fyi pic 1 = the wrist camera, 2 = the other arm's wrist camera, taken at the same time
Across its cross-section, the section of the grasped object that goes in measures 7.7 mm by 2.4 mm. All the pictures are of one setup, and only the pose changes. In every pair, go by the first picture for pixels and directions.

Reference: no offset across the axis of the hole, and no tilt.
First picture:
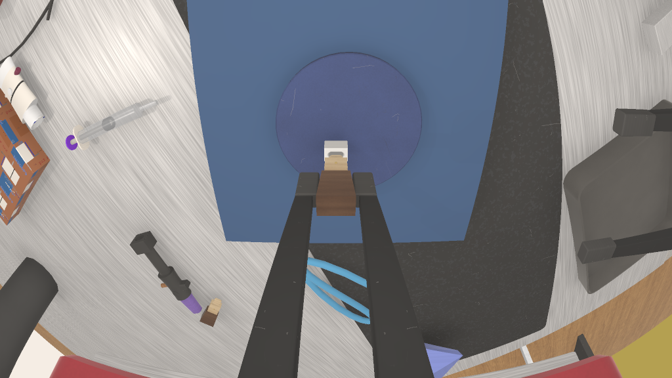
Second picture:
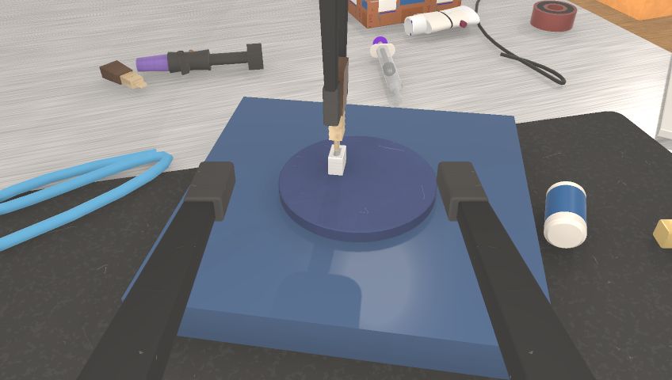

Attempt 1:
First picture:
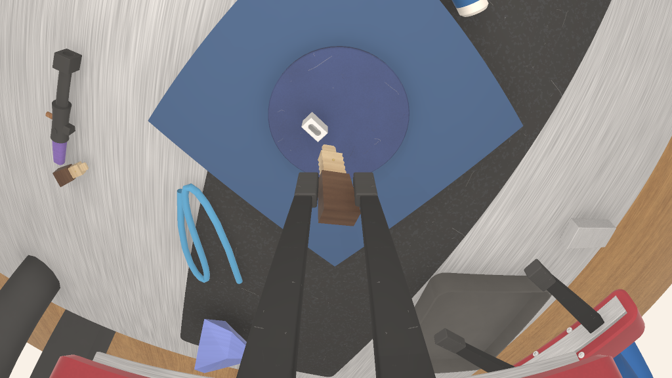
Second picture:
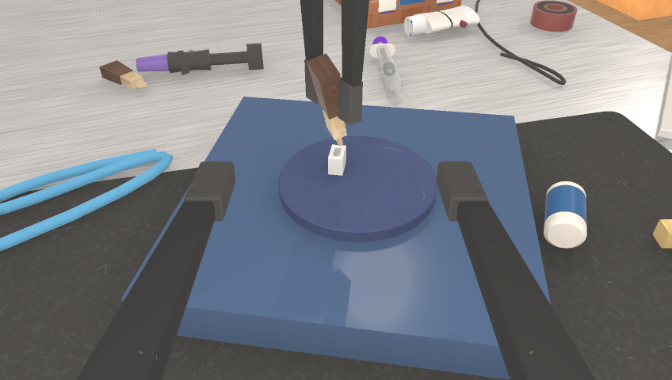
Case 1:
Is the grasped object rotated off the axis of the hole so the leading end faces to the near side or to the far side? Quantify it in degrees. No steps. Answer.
near side, 14.2°
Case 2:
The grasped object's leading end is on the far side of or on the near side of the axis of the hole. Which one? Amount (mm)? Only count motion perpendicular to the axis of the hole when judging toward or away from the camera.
far side, 4.1 mm
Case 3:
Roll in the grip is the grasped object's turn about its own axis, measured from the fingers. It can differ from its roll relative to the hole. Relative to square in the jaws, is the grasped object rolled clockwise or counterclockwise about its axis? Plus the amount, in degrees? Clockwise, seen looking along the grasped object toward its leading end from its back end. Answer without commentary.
clockwise, 16.9°
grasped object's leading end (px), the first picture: (328, 146)
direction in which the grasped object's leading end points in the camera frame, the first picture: [-0.11, -0.73, 0.68]

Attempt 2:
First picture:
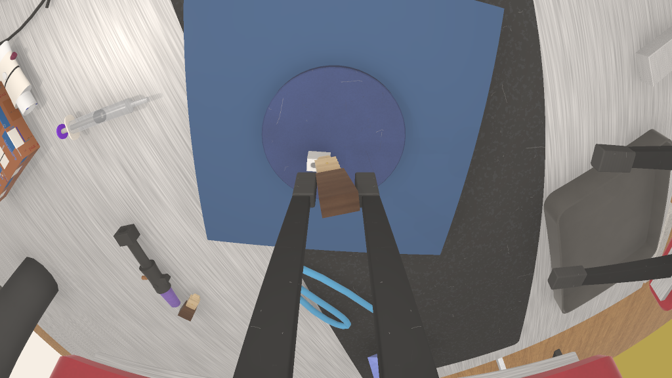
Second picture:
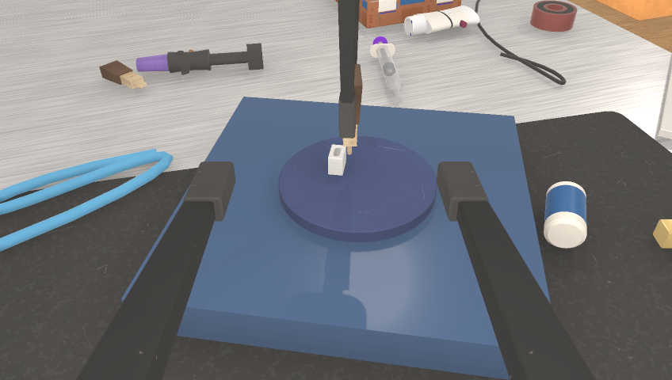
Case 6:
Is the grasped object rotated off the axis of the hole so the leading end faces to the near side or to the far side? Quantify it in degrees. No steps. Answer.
far side, 2.1°
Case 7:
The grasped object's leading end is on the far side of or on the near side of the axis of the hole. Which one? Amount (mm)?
near side, 7.1 mm
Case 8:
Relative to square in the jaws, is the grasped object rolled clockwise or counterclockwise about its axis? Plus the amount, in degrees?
counterclockwise, 6.8°
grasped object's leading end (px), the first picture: (323, 157)
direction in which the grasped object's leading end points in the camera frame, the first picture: [-0.17, -0.49, 0.85]

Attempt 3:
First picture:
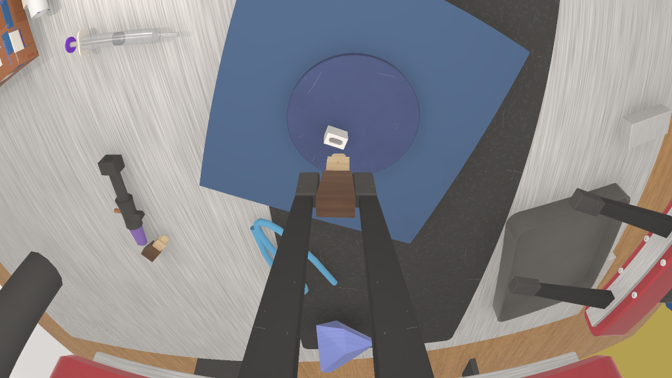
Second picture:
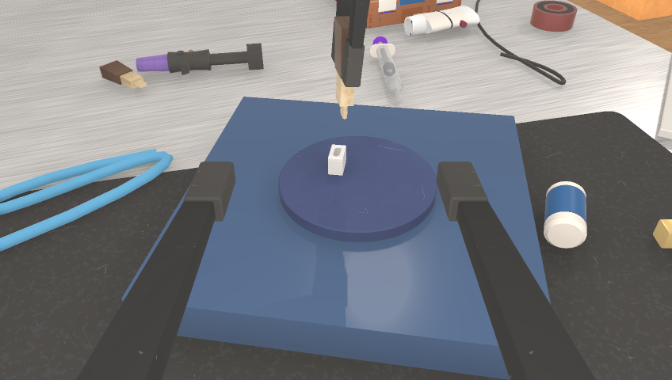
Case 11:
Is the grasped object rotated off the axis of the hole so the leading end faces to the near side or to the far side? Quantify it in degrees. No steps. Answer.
far side, 3.1°
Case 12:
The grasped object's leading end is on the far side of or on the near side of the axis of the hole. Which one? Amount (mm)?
near side, 3.3 mm
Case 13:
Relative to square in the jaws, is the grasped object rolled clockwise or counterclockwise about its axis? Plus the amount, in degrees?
clockwise, 0.1°
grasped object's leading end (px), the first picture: (338, 155)
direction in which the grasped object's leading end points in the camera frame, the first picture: [0.04, -0.55, 0.84]

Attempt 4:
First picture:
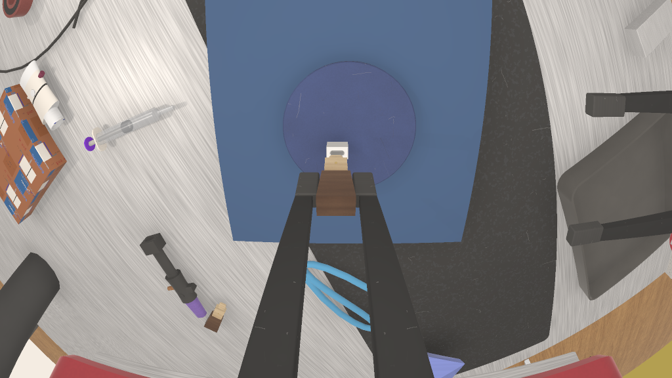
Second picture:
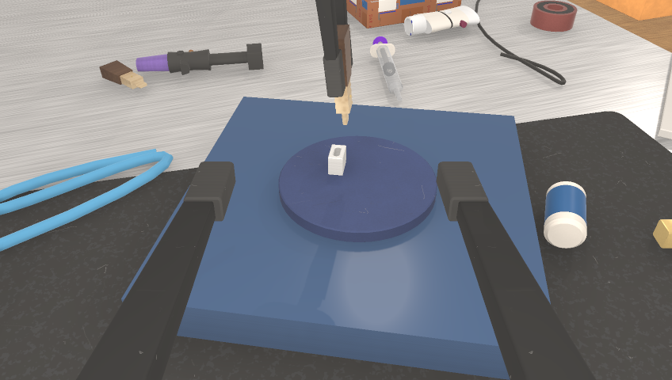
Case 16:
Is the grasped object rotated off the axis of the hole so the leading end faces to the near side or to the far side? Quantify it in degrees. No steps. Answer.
near side, 5.1°
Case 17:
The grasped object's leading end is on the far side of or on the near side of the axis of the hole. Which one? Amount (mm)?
near side, 4.6 mm
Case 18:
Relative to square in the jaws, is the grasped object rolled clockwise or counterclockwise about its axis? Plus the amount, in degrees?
0.0°
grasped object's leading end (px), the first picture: (335, 156)
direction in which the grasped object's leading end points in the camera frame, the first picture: [0.00, -0.52, 0.86]
